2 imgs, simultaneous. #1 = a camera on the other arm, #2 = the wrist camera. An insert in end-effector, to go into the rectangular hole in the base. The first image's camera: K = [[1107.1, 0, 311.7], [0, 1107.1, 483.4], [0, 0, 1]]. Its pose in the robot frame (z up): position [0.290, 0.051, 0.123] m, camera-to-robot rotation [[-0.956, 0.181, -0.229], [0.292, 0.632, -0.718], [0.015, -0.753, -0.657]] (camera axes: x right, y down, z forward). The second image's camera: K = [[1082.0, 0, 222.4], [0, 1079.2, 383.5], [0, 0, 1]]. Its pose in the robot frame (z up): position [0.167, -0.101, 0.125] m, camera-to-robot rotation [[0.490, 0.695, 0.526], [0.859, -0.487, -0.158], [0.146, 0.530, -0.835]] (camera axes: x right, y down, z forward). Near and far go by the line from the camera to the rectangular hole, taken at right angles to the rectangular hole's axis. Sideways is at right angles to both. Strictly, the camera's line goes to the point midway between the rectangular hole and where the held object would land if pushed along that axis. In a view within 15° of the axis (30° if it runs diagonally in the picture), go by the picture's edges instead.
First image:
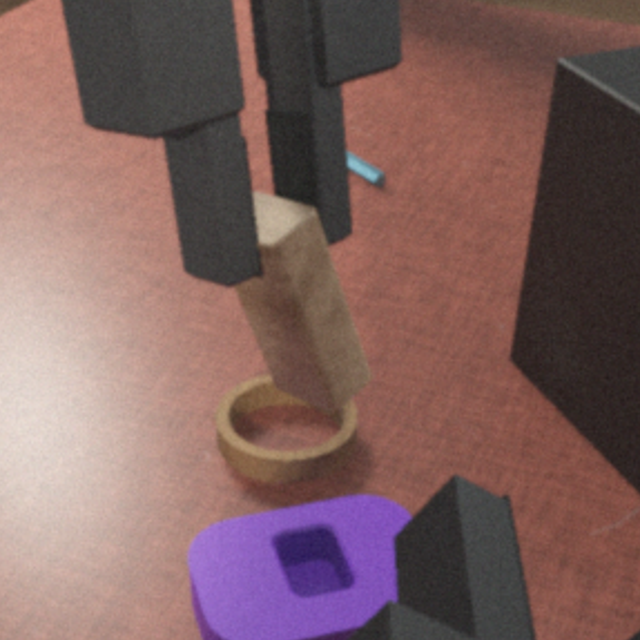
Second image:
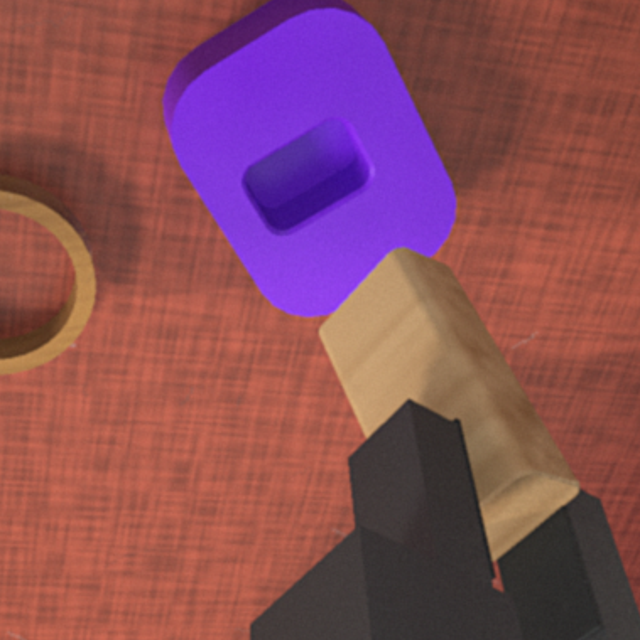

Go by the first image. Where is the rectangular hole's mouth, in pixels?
(313, 559)
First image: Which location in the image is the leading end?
(323, 382)
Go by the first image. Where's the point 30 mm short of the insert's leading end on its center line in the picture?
(269, 241)
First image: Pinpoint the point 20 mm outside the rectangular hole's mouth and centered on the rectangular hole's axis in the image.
(315, 484)
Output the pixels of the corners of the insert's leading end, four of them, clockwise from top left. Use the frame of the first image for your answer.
(271, 387), (312, 351), (376, 377), (334, 416)
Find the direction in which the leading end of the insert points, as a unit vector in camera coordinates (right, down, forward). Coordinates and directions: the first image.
[0.29, 0.68, 0.67]
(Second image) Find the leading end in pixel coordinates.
(383, 300)
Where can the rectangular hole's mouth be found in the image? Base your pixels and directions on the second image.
(308, 178)
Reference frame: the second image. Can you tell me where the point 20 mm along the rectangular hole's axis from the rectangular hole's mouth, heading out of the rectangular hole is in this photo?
(338, 229)
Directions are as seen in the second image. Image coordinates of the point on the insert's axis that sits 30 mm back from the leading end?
(483, 490)
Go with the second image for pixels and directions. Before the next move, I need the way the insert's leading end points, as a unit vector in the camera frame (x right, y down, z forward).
[-0.26, -0.73, 0.63]
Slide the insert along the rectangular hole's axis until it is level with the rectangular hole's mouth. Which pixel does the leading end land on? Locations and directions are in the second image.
(308, 172)
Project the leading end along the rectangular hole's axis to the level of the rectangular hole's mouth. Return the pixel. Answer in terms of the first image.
(318, 559)
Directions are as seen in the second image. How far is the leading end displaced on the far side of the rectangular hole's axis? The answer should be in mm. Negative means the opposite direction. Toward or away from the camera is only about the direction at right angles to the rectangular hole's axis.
-0.9
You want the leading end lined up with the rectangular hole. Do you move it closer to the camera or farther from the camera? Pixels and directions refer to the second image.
farther
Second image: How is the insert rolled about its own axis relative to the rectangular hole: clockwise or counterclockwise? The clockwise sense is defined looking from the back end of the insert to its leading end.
counterclockwise
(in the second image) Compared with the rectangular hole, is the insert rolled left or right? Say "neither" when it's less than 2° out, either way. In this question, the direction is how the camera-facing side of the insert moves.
left
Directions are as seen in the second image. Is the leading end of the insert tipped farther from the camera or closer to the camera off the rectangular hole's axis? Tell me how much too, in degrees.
closer, 18°
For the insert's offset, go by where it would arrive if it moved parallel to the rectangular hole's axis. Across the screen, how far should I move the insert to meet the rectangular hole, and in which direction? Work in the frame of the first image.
1.0 mm to the left
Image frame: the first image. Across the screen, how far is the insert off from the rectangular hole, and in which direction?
1.0 mm to the right
